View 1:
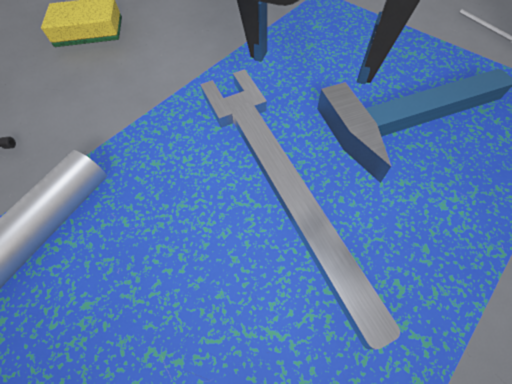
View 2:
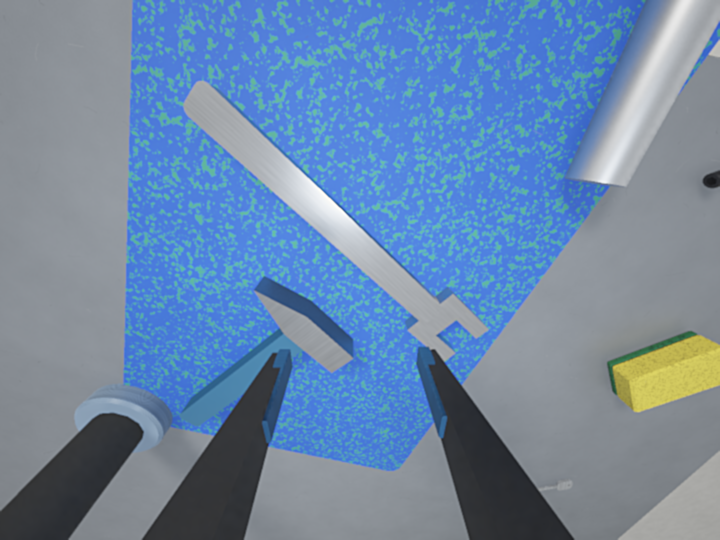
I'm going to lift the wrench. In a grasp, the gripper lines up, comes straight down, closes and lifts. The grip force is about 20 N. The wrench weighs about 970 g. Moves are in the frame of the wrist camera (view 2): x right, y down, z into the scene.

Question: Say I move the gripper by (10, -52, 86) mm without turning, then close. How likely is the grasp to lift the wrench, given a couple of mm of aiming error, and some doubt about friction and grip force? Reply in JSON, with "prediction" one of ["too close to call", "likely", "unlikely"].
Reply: {"prediction": "unlikely"}

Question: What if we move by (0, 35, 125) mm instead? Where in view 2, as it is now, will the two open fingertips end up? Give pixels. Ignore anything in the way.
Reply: (326, 349) and (388, 348)

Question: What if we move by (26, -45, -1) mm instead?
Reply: (344, 267) and (470, 265)

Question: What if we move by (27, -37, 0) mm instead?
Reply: (346, 282) and (470, 280)

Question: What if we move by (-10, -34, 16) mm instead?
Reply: (282, 286) and (393, 285)
